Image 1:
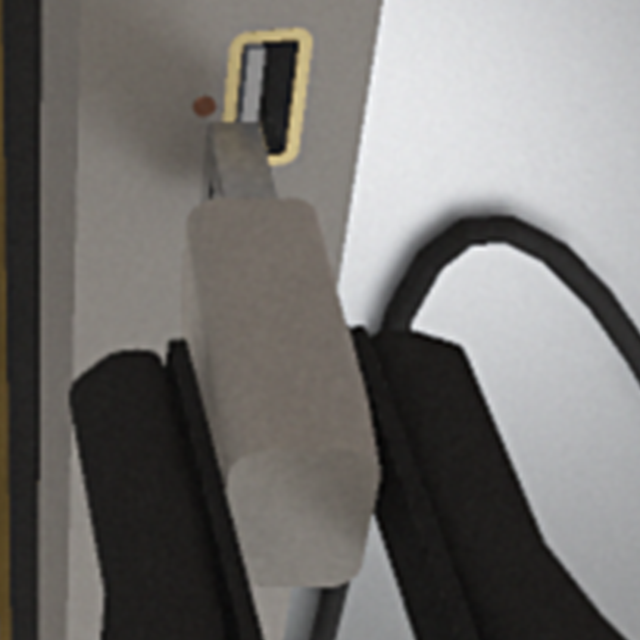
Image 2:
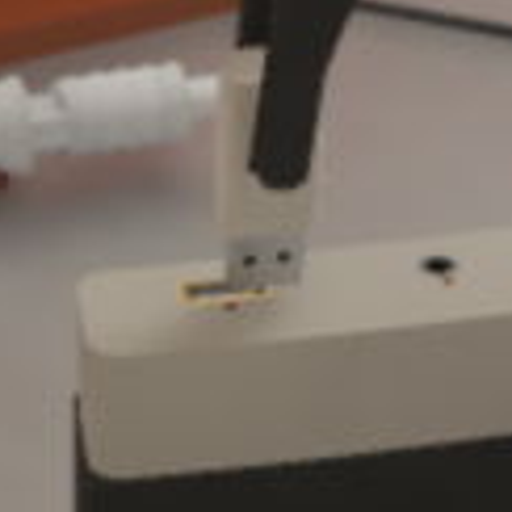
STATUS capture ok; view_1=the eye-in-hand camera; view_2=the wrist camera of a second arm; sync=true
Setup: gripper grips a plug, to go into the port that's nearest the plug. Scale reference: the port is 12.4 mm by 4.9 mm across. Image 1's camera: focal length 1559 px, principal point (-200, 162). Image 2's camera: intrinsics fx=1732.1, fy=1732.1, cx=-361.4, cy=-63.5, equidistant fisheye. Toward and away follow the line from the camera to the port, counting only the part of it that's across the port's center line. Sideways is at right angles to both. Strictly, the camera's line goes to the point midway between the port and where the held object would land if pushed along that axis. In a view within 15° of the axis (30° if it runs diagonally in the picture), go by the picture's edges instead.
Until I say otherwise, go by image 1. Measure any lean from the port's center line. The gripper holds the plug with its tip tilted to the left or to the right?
The tip is tilted to the right.
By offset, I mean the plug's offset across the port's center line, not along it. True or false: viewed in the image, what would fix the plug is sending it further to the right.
True
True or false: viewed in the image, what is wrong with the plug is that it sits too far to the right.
False
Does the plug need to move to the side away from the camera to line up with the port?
No
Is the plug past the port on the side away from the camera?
Yes
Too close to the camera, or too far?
Too far.
